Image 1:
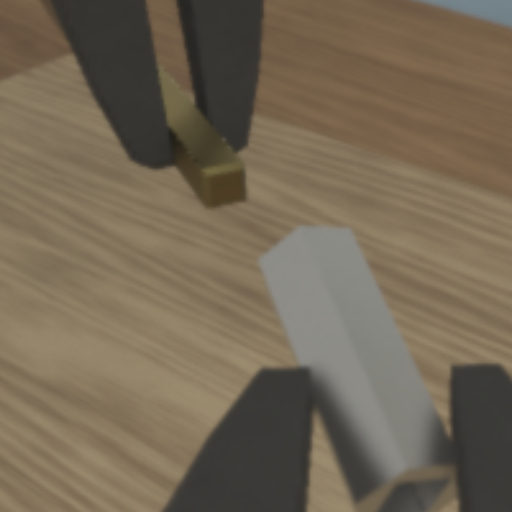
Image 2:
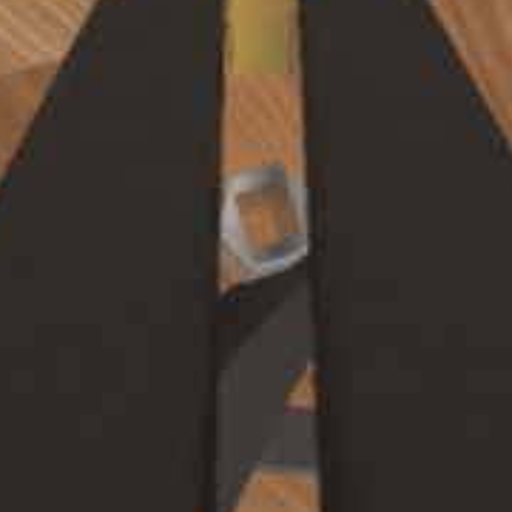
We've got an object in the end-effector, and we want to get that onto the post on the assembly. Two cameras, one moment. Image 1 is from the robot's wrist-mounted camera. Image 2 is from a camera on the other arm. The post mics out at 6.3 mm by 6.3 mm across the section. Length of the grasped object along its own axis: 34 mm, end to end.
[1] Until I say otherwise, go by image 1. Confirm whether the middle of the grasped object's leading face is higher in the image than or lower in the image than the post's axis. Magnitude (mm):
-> 4.0 mm higher

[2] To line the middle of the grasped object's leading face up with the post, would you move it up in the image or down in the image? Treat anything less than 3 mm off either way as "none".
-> Down

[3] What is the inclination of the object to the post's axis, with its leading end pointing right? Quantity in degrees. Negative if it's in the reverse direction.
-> 3

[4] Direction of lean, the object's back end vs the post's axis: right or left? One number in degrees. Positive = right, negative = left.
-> -3

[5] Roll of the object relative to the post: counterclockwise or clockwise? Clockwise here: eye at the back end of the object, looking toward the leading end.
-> Clockwise

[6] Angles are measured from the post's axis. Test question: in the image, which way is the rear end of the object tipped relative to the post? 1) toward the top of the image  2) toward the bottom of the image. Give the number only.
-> 2

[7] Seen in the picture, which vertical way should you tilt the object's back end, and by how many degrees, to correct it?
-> Up, 19°

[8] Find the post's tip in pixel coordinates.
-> (226, 187)

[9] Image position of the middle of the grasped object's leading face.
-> (307, 259)

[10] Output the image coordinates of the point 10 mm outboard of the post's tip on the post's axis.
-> (249, 217)

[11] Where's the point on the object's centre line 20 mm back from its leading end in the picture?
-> (365, 392)

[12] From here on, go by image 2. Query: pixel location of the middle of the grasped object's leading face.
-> (267, 213)

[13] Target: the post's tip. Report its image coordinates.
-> (262, 52)

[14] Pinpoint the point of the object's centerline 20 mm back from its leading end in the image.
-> (258, 228)

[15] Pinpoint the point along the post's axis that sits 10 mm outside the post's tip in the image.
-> (262, 99)

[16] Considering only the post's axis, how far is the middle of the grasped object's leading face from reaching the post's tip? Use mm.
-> 30.7 mm

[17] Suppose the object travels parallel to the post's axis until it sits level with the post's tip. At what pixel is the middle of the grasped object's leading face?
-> (266, 85)

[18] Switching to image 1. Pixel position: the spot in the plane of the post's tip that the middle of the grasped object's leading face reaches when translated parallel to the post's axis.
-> (227, 161)

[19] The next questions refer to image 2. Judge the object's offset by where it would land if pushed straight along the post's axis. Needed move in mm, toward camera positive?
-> -4.0 mm

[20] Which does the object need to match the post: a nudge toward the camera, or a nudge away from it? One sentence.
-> It needs a nudge away from the camera.
